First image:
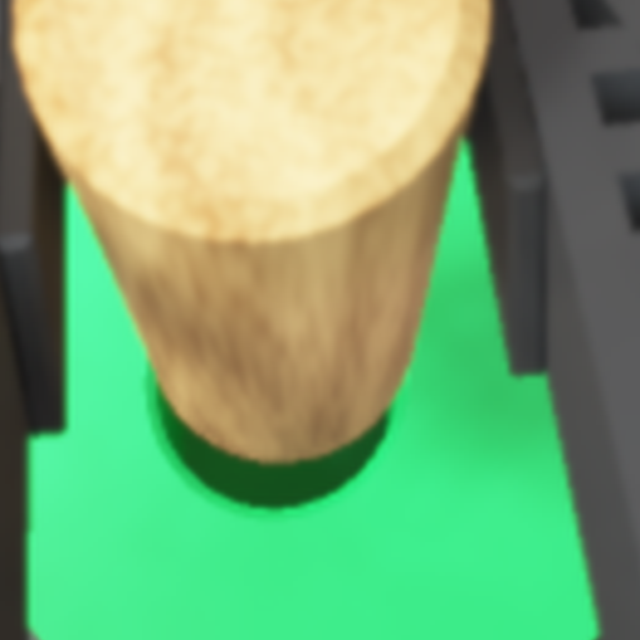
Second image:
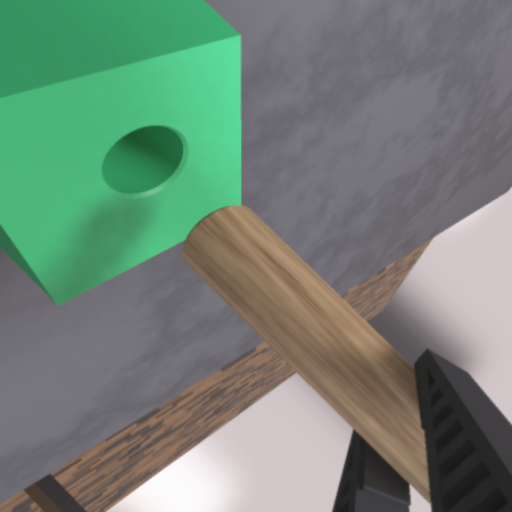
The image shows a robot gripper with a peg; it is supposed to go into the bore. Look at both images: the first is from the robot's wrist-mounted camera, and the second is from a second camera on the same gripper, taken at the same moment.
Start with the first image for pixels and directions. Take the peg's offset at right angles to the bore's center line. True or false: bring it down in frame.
True
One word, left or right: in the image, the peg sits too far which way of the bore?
right
